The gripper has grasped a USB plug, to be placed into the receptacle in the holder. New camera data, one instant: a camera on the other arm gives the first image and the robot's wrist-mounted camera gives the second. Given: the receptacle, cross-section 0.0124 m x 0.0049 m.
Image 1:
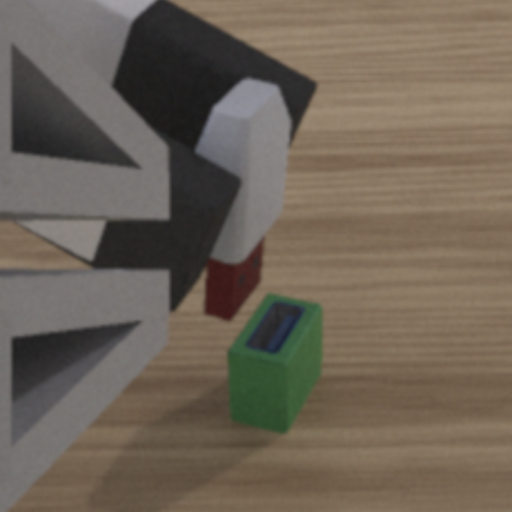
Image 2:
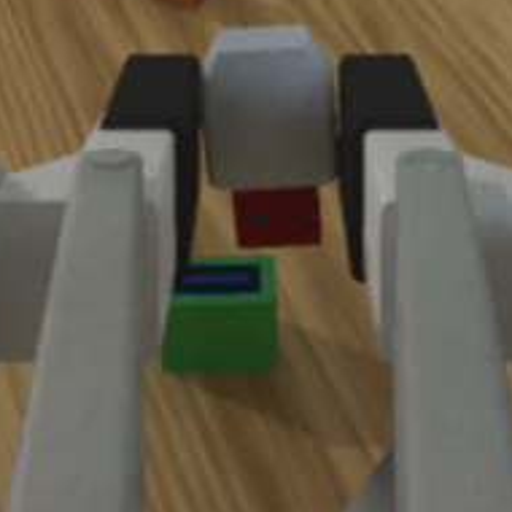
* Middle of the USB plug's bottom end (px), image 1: x=232, y=298
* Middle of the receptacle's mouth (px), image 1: x=275, y=326
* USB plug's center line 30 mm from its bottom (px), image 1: x=245, y=120
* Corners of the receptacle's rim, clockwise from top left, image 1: x=275, y=302, x=303, y=308, x=275, y=352, x=247, y=345
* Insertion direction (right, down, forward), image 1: [0.03, 0.83, 0.55]
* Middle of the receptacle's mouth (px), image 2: x=216, y=279
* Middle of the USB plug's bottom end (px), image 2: x=279, y=237
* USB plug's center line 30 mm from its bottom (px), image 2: x=264, y=60
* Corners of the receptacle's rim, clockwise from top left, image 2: x=175, y=267, x=258, y=265, x=258, y=291, x=173, y=293
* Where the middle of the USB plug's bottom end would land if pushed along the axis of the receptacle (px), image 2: x=281, y=294
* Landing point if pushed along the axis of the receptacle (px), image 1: x=235, y=357
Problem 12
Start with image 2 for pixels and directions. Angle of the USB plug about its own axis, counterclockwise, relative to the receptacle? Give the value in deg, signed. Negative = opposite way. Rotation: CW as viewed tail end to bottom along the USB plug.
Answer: 0
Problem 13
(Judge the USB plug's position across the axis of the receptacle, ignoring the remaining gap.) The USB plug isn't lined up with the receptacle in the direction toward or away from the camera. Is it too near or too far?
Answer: Too near
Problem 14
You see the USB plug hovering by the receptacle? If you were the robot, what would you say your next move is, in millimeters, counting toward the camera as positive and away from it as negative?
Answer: -3 mm
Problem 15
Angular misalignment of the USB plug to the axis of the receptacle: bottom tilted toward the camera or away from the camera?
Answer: Toward
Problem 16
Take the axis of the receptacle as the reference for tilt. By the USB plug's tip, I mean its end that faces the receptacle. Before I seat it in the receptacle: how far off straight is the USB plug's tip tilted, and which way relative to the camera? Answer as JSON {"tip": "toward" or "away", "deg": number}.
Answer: {"tip": "toward", "deg": 5}
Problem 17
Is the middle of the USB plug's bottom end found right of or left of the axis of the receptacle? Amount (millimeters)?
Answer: Right, 9 mm
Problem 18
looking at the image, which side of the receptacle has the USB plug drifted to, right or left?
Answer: right
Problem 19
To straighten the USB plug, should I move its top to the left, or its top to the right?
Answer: Top to the right
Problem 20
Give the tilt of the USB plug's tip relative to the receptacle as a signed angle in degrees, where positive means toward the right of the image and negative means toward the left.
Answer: +2°
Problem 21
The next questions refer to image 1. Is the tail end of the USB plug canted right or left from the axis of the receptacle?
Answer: Right
